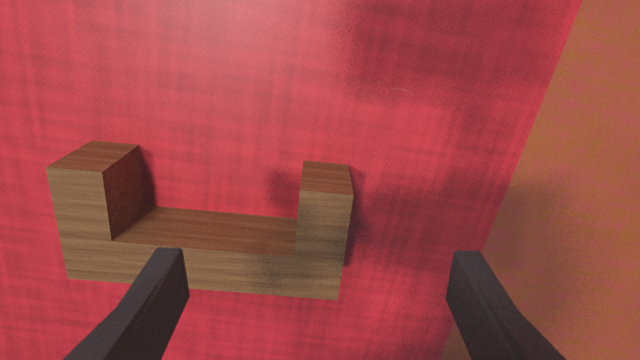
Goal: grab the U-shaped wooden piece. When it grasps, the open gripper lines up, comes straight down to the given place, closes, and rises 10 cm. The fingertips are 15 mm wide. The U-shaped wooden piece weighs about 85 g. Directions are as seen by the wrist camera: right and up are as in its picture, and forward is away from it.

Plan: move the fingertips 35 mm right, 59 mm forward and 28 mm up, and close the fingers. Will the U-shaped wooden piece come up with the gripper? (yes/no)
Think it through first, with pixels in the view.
Open fingertips: (313, 176) and (485, 177)
Their height above the table: 21 mm
Way in: a finger hits the U-shaped wooden piece at (310, 207).
Answer: no
